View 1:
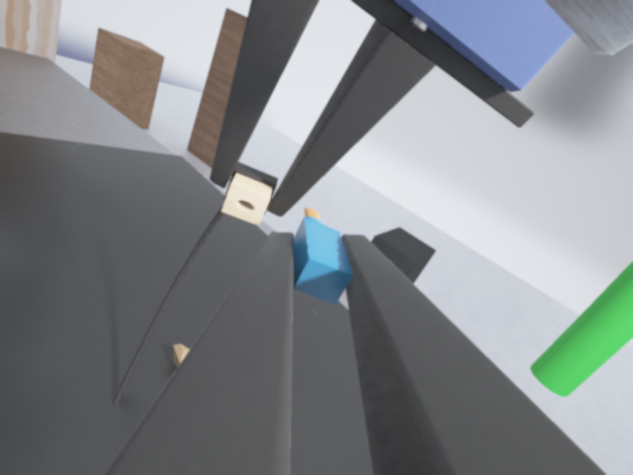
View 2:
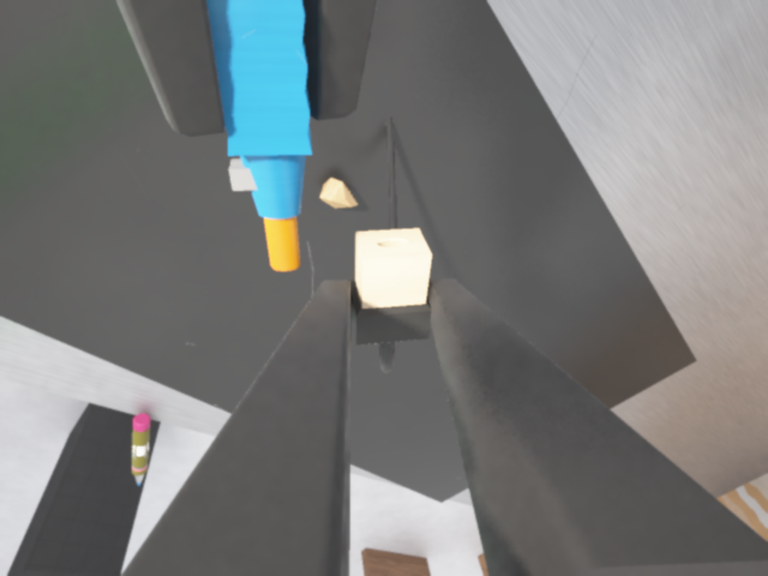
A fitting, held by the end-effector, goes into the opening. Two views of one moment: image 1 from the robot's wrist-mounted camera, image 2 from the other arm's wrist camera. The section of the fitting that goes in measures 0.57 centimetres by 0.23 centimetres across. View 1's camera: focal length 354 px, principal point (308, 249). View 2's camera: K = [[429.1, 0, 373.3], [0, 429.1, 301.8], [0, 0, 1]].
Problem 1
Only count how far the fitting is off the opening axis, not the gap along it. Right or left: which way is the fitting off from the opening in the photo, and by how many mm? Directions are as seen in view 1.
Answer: Right, 24.0 mm
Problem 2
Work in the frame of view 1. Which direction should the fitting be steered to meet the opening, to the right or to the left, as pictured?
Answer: It should be steered to the left.
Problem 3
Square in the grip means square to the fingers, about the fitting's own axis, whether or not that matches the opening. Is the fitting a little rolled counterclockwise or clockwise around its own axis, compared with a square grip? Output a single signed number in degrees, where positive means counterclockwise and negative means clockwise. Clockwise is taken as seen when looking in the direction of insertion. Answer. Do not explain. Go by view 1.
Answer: -21.9
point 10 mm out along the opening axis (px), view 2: (395, 199)
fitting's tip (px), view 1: (311, 211)
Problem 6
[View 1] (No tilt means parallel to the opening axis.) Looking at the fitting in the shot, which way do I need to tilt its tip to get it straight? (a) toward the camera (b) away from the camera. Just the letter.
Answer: a
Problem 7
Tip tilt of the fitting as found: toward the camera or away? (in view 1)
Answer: As found, the tip is tilted 3.7° away from the camera.
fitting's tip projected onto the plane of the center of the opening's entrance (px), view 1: (311, 210)
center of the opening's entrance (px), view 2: (392, 242)
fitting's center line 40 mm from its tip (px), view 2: (258, 30)
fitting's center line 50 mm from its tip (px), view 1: (322, 279)
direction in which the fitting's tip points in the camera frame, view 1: [-0.05, -0.43, 0.90]
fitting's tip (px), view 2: (286, 267)
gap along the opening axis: 0.2 mm
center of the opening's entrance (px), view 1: (245, 205)
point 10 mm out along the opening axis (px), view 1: (241, 216)
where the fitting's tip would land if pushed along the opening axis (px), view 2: (286, 268)
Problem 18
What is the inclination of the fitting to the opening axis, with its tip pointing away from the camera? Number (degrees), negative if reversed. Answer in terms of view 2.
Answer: 3.7
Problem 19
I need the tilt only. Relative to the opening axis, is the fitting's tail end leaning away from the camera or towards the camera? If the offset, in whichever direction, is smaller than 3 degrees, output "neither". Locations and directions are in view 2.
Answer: towards
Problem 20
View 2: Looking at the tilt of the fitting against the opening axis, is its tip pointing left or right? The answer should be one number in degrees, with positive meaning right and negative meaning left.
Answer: -0.7
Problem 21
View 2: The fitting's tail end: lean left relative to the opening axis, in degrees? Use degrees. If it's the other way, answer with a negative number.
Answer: -0.7
